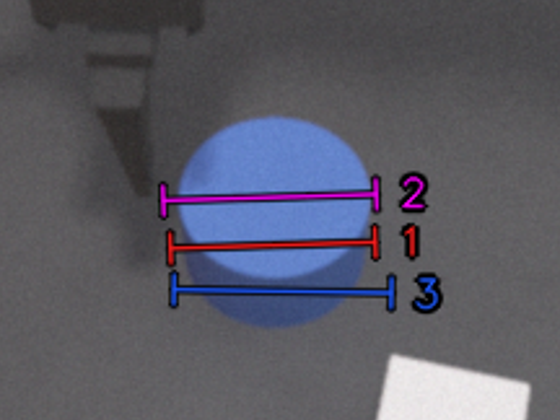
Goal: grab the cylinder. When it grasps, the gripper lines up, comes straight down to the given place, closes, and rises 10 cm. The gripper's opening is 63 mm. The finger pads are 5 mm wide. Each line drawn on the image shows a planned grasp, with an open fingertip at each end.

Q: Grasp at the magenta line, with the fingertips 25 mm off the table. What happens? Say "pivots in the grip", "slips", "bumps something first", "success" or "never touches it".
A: success
